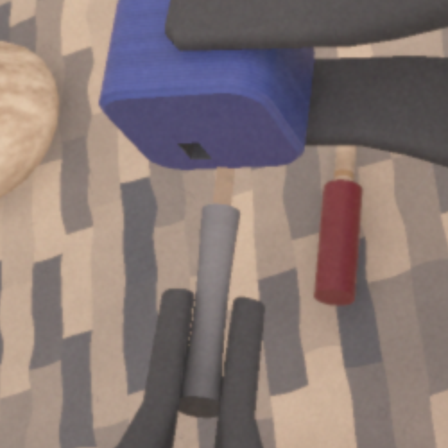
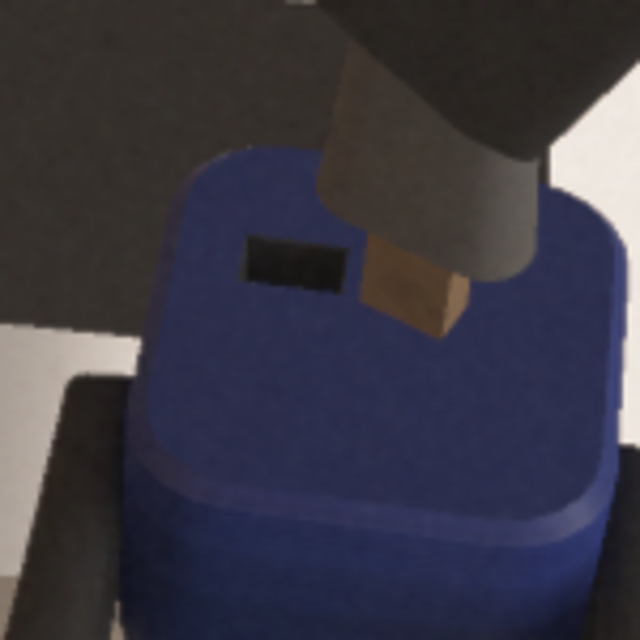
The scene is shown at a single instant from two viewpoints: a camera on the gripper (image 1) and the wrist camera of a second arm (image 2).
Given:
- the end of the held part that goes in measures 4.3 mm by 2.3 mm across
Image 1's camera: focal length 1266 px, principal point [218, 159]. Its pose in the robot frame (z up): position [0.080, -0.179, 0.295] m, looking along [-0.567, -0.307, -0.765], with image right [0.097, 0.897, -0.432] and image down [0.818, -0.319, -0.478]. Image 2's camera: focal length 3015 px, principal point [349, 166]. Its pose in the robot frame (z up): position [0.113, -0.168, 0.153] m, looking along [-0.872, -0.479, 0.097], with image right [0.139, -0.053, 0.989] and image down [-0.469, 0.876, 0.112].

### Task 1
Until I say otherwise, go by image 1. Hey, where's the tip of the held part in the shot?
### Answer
[225, 174]
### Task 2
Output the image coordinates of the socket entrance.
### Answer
[194, 151]
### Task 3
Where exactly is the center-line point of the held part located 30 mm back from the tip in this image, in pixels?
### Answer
[199, 404]
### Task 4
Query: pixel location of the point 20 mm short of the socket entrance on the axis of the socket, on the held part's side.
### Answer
[174, 289]
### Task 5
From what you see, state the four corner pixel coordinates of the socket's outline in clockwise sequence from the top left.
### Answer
[178, 144], [198, 143], [211, 158], [191, 159]
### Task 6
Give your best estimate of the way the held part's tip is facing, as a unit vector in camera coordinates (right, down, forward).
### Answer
[0.10, -0.90, 0.42]
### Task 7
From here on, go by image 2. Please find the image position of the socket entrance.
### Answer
[293, 263]
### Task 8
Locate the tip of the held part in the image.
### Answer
[412, 305]
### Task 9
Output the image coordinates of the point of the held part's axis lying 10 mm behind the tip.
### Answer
[433, 156]
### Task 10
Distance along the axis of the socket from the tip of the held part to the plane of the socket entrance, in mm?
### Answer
6.5 mm
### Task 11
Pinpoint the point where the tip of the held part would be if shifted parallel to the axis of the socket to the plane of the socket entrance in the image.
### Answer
[399, 396]
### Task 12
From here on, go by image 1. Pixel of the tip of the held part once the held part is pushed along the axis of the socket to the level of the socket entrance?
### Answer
[231, 129]
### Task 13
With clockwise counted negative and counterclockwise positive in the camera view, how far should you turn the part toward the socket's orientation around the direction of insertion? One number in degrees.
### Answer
+23°
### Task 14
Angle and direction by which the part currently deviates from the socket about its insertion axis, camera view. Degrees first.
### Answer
23° clockwise
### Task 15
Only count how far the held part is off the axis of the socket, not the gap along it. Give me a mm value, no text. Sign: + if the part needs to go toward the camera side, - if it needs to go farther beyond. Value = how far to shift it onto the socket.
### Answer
-8.6
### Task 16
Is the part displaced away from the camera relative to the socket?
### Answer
No
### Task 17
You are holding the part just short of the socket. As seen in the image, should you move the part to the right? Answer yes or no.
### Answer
No
